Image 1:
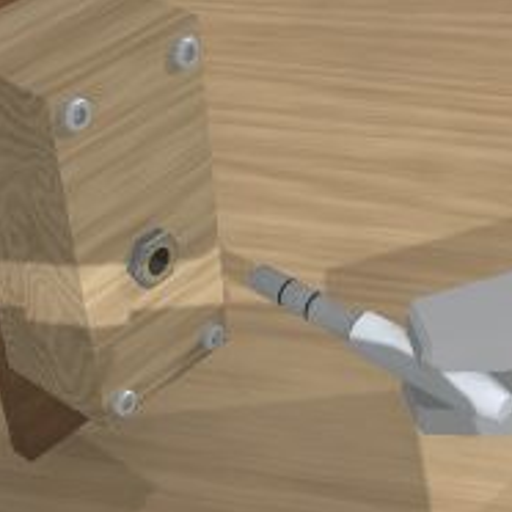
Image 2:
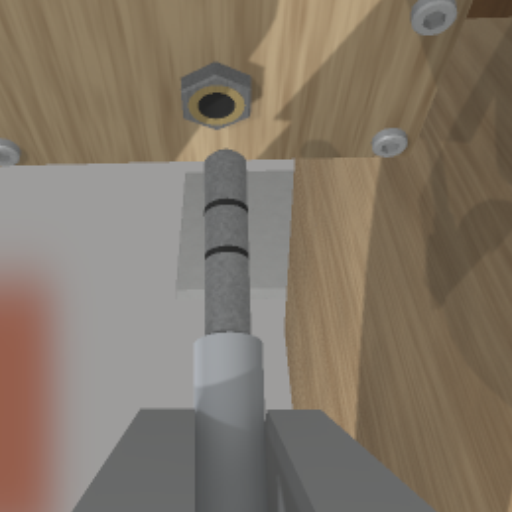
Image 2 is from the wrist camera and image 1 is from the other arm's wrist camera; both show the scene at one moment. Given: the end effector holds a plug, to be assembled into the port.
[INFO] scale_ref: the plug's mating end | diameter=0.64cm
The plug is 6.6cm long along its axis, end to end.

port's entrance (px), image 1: (159, 261)
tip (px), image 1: (256, 275)
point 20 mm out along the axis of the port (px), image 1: (224, 297)
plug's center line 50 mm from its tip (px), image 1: (439, 373)
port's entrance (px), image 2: (216, 105)
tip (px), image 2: (225, 158)
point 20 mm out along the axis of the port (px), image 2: (217, 205)
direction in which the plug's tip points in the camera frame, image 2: [0.00, -0.95, 0.31]
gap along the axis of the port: 19.0 mm
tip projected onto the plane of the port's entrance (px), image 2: (224, 57)
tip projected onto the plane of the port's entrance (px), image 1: (194, 243)

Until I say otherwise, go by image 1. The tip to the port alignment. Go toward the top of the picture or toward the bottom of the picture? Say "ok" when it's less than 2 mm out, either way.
down

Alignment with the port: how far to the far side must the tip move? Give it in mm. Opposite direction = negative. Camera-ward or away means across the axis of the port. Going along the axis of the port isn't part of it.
-8.5

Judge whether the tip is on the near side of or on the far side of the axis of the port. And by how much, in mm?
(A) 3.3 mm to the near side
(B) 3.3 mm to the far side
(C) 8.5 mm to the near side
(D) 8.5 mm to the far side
D

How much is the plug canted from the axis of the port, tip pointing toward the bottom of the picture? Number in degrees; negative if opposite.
0

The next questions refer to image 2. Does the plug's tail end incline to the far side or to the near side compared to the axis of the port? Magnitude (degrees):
0°
